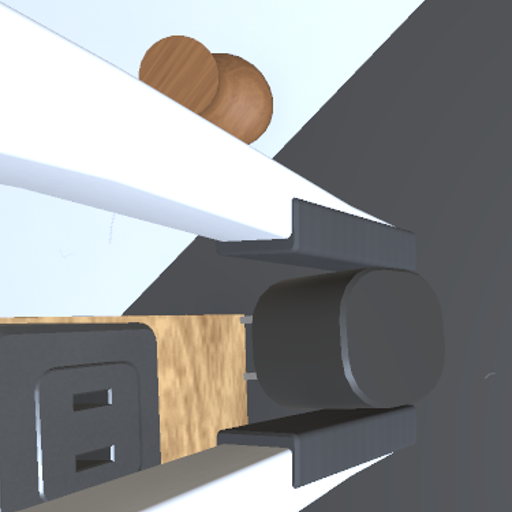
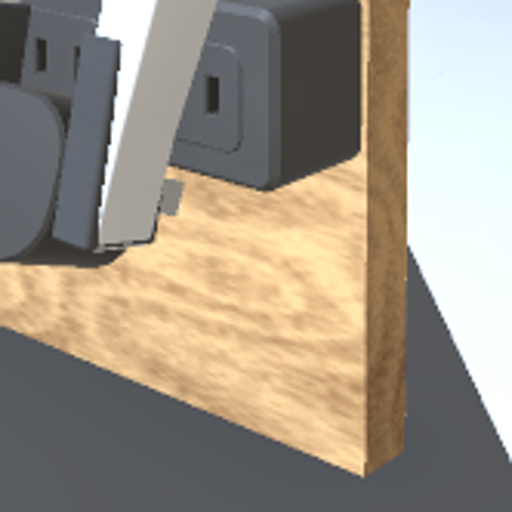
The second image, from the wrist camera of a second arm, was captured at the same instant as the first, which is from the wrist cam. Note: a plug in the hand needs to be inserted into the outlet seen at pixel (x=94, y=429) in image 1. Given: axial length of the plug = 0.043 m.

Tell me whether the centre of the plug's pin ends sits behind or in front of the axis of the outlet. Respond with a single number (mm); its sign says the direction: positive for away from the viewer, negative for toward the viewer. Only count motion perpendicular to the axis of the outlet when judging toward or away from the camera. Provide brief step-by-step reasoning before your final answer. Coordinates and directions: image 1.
Image 1: tip at [254, 347], outlet at [94, 429]
Image 2: tip at [152, 189], outlet at [189, 91]
Let g be the gap along the axis, d the offset away from image 1's camera, and s the offset downward in image 1
s ≈ -17.9 mm
In image 1 it looks 24.6 mm out along the axis: 0.71 g + 0.7 d + 0.06 s = 24.6
In image 2 it looks 15.4 mm across the axis (down is positive): 0.86 d - 0.5 s = 15.4
Solving: g = 28.8 mm, d = 7.5 mm
Answer: 7.5
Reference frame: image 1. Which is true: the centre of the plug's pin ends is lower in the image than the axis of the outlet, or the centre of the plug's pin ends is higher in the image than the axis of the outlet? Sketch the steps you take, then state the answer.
Tip at [254, 347], outlet at [94, 429]
Gap along the axis ≈ 28.8 mm
Pushed straight in, it lands at [133, 348]
Its miss has a component of 80.6 px toward the top of the picture
Scale that way ≈ 4.52 px/mm
Offset = 80.6 / 4.52 = 17.8 mm
Answer: higher
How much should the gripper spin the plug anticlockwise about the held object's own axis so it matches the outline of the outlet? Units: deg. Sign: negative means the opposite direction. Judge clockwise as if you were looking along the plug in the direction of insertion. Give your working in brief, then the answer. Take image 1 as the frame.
Across its tip, its midline runs from [252, 317] to [256, 378]
Matched to the outlet, that would run from [251, 317] to [257, 378]
So it's rolled about 2° clockwise
Answer: 2
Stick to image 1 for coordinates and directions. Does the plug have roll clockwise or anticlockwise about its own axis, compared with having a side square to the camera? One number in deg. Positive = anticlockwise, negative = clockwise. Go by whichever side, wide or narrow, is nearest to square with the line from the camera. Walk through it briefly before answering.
Across its tip, its midline runs from [252, 317] to [256, 378]
Square to the camera, that would run from [251, 317] to [256, 378]
So it's rolled about 2° clockwise
Answer: -2
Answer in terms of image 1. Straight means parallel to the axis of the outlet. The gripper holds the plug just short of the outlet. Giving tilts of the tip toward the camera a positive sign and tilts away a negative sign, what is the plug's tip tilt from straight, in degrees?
-20°
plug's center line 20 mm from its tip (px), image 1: [317, 342]
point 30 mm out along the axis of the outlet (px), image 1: [230, 429]
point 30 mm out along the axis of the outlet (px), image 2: [84, 122]
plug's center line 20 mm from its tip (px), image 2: [83, 181]
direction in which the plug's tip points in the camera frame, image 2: [0.58, 0.23, 0.78]
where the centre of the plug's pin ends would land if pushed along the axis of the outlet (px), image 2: [251, 153]
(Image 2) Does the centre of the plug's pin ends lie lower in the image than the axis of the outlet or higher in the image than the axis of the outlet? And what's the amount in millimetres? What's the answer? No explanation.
lower, 15.8 mm
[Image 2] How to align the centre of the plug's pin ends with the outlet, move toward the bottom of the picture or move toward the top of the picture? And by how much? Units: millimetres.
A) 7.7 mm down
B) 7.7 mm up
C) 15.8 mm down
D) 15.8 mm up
D
